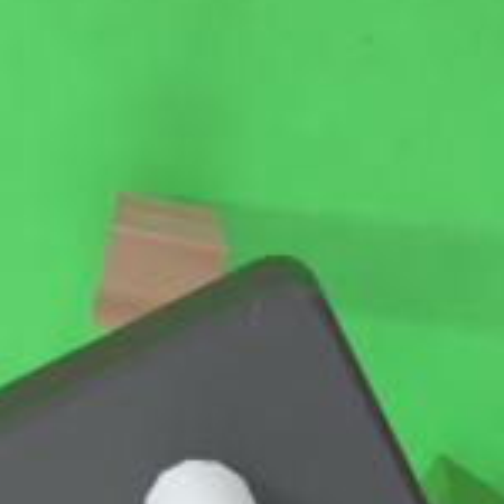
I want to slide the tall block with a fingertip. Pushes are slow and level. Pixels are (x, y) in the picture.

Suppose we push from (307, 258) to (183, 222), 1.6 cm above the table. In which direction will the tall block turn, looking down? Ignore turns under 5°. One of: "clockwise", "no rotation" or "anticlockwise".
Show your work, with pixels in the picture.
In the picture, it goes mostly left.
The center of mass is at (157, 261). Projected to the push's height, it's at (157, 248).
The push's line passes above the center of mass.
Pushing left, above the center of mass, turns it counterclockwise.
Answer: anticlockwise
